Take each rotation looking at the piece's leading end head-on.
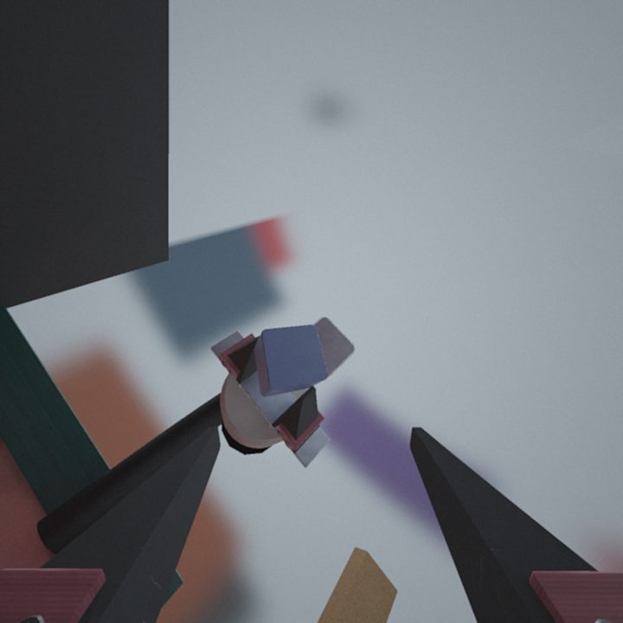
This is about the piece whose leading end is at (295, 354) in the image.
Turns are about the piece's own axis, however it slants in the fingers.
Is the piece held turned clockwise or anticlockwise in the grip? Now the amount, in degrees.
29° clockwise
